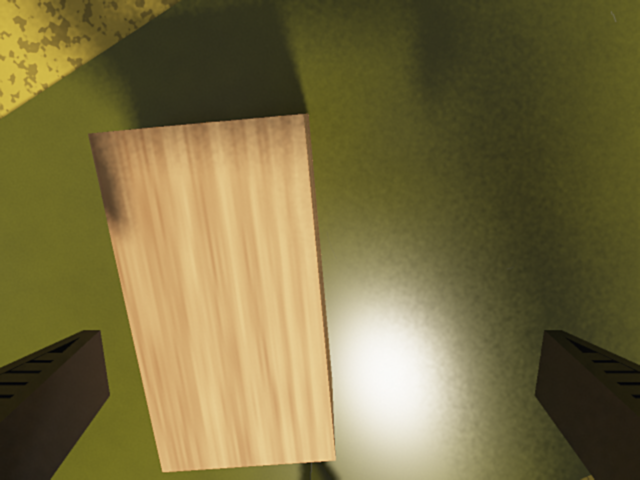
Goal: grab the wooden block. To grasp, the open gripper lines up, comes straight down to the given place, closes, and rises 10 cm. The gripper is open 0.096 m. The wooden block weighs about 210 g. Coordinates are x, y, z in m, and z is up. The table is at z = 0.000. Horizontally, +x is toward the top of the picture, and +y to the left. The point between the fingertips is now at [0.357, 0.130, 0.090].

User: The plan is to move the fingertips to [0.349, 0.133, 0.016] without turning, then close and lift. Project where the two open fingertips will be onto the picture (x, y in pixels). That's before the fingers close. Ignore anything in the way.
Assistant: [187, 278] and [437, 278]

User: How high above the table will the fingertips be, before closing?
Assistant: 0.016 m

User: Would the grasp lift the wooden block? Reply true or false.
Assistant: false

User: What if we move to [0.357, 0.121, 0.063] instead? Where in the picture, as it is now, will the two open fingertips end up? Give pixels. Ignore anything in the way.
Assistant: [181, 311] and [525, 311]
